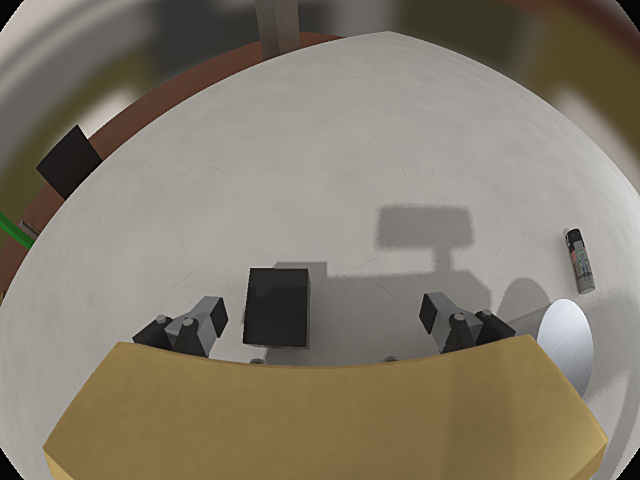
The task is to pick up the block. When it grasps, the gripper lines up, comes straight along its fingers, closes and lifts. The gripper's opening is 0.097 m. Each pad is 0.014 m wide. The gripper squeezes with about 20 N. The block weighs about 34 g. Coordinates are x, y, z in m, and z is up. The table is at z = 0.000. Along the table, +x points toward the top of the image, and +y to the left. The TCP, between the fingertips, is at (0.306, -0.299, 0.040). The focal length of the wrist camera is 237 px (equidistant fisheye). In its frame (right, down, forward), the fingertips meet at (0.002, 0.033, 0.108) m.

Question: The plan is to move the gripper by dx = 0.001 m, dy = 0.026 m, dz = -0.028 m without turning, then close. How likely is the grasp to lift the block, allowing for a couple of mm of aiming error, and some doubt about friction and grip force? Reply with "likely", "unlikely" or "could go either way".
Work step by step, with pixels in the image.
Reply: Open fingertips: (206, 313) and (362, 316)
Their height above the table: 0.012 m
Way in: clear.
The fingers overlap it by 0.022 m from their tips.
Width at the pads: 0.034 m
Once gripped, the pads press on it head-on.
Weight: about 34 g
Center of mass: (279, 310)
The pads can hold that.
Answer: likely

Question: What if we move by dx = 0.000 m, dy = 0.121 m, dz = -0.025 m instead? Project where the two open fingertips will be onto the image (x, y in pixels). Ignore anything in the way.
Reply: (109, 299) and (206, 313)

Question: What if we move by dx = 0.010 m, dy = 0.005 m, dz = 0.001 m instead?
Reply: (218, 288) and (409, 286)
